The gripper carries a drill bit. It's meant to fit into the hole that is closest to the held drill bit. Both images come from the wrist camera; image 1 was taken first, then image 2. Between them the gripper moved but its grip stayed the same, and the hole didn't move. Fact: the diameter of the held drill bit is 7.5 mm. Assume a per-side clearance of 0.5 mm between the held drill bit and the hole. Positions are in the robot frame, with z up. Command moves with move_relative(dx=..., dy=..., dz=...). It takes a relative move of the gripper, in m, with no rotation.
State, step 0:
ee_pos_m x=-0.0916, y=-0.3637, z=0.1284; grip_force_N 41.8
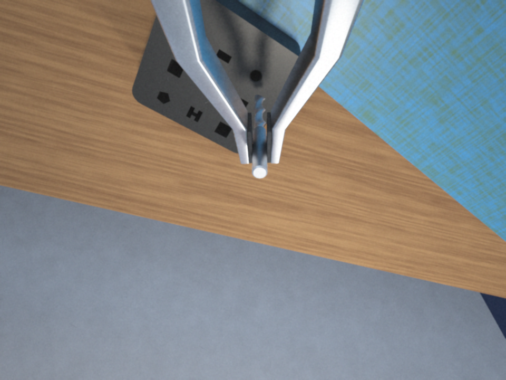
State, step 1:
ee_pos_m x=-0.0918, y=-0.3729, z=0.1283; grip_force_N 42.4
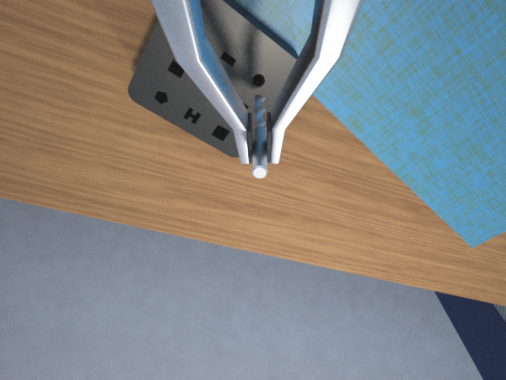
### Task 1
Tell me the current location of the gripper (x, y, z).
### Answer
x=-0.0918, y=-0.3729, z=0.1283
